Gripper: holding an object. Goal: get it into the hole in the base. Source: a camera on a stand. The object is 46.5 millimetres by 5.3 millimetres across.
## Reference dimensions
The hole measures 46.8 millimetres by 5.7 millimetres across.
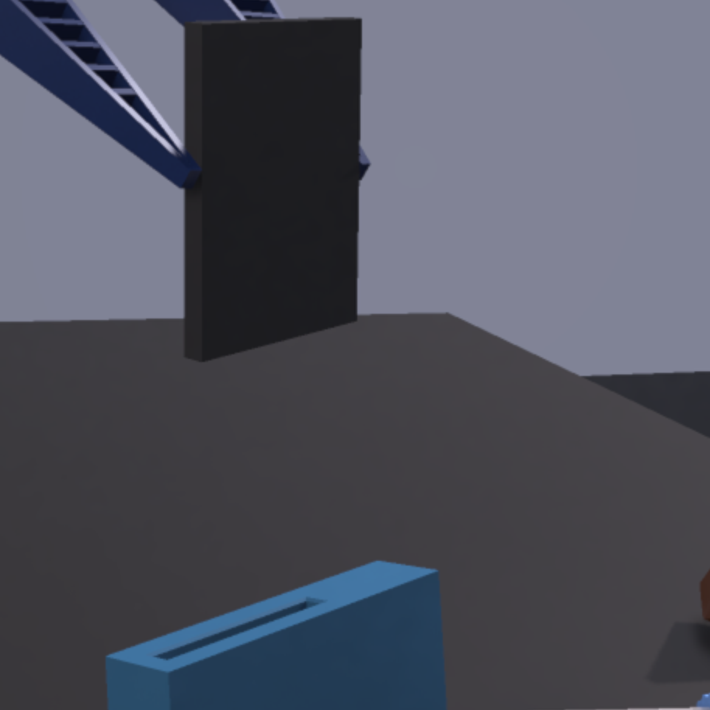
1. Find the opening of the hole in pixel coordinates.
(241, 626)

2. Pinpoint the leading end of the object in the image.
(274, 338)

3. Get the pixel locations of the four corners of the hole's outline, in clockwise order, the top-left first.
(149, 654), (306, 598), (323, 601), (167, 658)

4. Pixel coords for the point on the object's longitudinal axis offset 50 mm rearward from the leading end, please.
(276, 106)

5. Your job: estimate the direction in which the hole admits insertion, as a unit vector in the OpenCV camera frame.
[0.06, 1.00, -0.01]

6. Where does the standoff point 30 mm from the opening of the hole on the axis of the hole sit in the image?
(233, 490)

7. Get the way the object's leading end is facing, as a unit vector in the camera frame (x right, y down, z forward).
[-0.02, 0.99, 0.15]

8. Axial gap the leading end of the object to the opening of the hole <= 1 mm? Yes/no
no

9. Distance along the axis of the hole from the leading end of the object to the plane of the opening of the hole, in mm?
63.8 mm

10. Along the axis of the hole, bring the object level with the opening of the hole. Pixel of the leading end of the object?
(292, 637)

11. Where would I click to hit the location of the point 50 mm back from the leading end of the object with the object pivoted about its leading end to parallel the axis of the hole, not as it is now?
(261, 105)

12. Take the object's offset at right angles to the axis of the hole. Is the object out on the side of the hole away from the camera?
No

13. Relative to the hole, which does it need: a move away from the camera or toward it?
away

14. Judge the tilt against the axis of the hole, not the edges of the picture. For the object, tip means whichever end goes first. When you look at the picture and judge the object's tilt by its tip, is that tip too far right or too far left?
The tip is too far left.

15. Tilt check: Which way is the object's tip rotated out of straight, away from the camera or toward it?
The tip is rotated 10° away from the camera.

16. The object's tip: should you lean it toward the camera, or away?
toward
